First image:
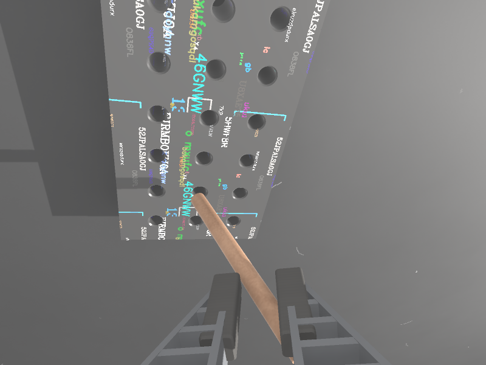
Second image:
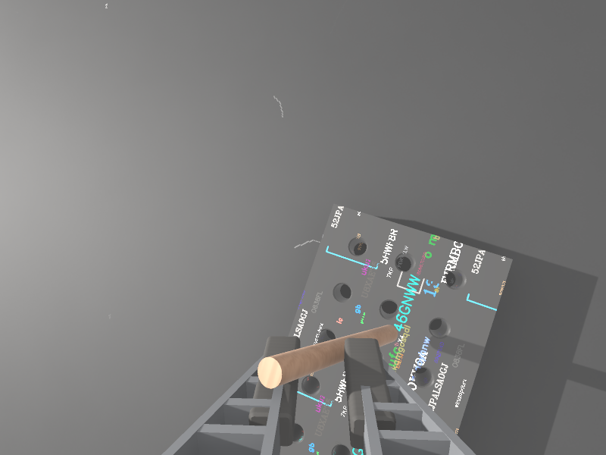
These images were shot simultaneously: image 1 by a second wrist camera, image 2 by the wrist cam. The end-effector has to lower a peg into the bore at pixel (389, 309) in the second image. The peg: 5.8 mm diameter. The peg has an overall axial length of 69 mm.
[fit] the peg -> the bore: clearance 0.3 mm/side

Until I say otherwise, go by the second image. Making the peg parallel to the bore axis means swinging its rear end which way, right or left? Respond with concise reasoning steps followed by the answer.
Tip at (389, 333)
50 mm back along its center line: (317, 356)
If it were straight, that would be at (390, 365)
The difference has a component of 73.8 px left
At about 4.45 px/mm, that's 73.8 / 4.45 = 16.6 mm
Its rear end leans asin(16.6 / 50) = 19° that way, so its tip points right
Final answer: right
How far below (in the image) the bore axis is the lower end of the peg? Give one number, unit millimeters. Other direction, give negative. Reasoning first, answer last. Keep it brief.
Tip at (389, 333), bore at (389, 309)
Gap along the axis ≈ 11.4 mm
Pushed straight in, it lands at (389, 329)
Its miss has a component of 19.4 px toward the bottom of the picture
Scale that way ≈ 2.76 px/mm
Offset = 19.4 / 2.76 = 7.0 mm
Final answer: 7.0
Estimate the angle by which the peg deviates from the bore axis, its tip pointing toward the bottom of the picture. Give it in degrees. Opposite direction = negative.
1
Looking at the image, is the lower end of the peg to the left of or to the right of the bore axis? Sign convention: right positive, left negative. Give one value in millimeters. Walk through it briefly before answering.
Tip at (389, 333), bore at (389, 309)
Gap along the axis ≈ 11.4 mm
Pushed straight in, it lands at (389, 329)
Its miss has a component of 0.8 px left
Scale that way ≈ 2.77 px/mm
Offset = 0.8 / 2.77 = 0.3 mm
Final answer: -0.3
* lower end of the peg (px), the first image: (197, 198)
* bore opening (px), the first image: (199, 192)
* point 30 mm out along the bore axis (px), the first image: (204, 246)
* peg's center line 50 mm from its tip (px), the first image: (262, 296)
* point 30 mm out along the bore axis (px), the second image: (390, 318)
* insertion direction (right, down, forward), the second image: [0.21, 0.12, 0.97]
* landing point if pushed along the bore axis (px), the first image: (196, 180)
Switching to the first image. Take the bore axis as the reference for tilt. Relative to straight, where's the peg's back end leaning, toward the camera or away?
It's leaning toward the camera.
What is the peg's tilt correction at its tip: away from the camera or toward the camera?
The tip needs 3° toward the camera.
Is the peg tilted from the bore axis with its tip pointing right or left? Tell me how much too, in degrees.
left, 19 deg
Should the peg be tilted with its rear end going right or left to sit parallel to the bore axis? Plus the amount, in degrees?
left, 19 deg
